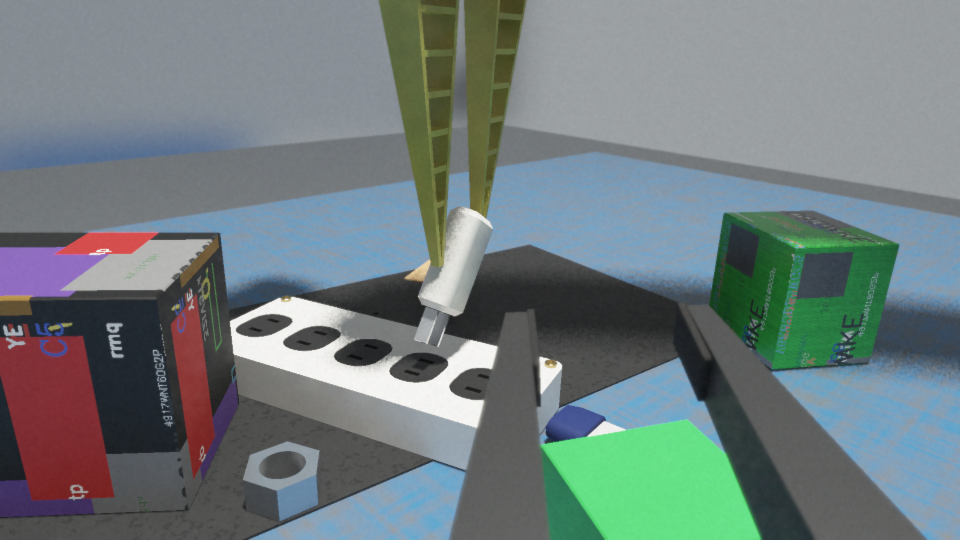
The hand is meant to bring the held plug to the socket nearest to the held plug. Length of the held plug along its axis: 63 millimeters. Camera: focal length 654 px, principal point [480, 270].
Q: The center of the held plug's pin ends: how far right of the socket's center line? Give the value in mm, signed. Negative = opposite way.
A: 3

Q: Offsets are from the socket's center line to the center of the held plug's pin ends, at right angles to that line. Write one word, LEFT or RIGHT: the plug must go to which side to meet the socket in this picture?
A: LEFT

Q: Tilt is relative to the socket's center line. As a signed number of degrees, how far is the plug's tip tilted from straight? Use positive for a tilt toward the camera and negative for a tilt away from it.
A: +23°

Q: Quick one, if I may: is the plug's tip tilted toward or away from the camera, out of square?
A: Toward

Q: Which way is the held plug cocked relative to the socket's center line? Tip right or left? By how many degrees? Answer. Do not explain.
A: Left, 21°

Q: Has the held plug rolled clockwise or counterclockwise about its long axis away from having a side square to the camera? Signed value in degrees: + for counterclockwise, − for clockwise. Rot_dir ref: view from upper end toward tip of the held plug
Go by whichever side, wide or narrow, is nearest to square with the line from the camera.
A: -25

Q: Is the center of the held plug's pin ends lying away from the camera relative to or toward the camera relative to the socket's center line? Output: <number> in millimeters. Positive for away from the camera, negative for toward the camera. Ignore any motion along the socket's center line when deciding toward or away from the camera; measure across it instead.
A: 0
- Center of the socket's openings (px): [419, 366]
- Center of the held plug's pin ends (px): [426, 343]
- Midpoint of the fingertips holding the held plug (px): [458, 253]
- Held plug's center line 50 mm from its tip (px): [464, 240]
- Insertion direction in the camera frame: [-0.03, 0.94, 0.34]
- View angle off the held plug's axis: 87°
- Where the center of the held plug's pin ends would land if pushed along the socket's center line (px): [426, 366]
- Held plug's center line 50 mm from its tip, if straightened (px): [426, 238]
